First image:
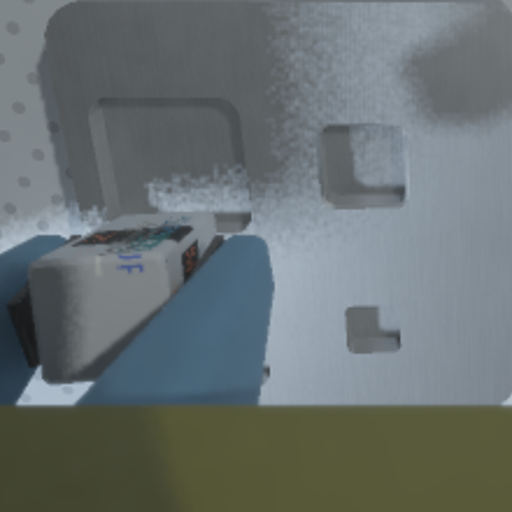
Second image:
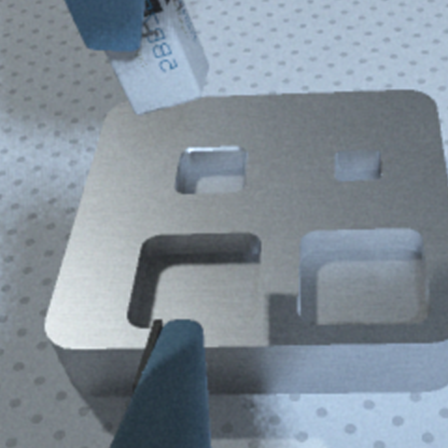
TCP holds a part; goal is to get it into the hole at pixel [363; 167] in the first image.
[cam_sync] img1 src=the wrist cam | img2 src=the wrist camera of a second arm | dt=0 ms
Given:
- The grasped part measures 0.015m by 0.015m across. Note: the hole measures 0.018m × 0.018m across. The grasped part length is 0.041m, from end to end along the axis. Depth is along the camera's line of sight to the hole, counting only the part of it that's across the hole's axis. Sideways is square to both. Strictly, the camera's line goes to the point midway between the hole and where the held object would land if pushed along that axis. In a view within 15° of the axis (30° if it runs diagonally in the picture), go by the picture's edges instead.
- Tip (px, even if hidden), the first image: (171, 257)
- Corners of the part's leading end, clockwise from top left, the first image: (122, 219), (210, 214), (218, 293), (132, 300)
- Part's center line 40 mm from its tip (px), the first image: (104, 318)
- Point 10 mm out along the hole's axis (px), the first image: (358, 182)
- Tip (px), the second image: (174, 92)
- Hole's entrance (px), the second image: (211, 169)
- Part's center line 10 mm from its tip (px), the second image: (154, 47)
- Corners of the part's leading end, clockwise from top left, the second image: (150, 85), (207, 69), (199, 98), (138, 115)
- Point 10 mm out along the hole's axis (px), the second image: (206, 140)
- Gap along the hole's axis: 43.7 mm
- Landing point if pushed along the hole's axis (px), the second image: (205, 239)
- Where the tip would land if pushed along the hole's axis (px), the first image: (235, 172)
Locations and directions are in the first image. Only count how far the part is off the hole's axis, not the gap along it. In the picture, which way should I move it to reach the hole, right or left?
right
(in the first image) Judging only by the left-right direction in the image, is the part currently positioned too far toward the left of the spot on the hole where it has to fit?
Yes
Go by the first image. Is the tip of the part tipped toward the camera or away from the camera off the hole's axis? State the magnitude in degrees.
Away, 16°
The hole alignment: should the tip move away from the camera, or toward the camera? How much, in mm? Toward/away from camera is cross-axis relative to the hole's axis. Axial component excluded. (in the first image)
Toward, 14.7 mm
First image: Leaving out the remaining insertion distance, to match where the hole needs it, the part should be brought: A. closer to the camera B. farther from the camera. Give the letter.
A
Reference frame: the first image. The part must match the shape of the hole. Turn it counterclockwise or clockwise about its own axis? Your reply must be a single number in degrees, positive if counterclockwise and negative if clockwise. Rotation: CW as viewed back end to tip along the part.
-1
